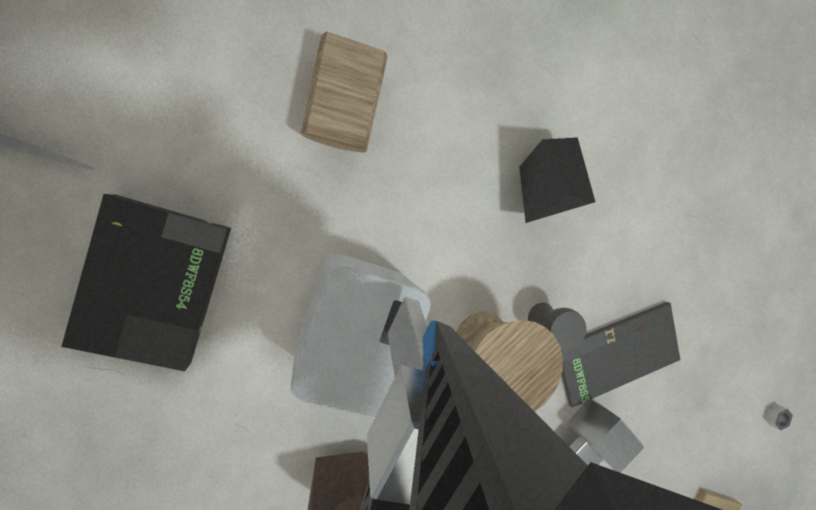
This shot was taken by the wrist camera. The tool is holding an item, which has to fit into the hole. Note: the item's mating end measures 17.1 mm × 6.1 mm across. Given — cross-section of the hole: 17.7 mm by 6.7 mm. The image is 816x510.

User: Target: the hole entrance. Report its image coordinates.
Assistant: (394, 323)
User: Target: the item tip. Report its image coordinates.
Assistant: (403, 317)
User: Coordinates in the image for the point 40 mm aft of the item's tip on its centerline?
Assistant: (421, 393)
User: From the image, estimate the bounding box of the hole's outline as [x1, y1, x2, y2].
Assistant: [378, 299, 409, 346]
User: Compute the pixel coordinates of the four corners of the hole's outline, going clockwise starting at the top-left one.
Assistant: (393, 299), (409, 304), (394, 346), (378, 342)
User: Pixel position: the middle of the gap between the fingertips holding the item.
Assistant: (416, 374)
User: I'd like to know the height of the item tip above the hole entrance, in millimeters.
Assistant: 8.2 mm
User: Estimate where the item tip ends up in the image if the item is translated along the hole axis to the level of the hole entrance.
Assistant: (398, 311)
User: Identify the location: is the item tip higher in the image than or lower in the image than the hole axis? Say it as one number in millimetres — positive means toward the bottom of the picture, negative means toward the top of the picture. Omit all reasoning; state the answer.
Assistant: -4.5
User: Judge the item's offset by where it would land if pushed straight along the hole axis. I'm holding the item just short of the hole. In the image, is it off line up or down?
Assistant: up
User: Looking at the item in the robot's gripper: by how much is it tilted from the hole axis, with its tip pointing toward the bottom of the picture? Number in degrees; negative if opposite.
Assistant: -16
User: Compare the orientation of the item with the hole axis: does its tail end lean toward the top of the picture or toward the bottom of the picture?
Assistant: Down
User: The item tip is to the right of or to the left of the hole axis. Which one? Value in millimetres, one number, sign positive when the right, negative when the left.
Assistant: 1.7
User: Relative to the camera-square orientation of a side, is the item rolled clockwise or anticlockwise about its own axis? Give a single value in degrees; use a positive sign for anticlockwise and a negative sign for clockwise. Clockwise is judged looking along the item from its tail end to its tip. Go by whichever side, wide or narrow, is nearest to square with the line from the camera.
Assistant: -34
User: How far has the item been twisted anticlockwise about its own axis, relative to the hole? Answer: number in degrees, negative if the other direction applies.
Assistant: 0
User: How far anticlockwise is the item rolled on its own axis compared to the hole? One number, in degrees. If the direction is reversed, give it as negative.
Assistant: 0
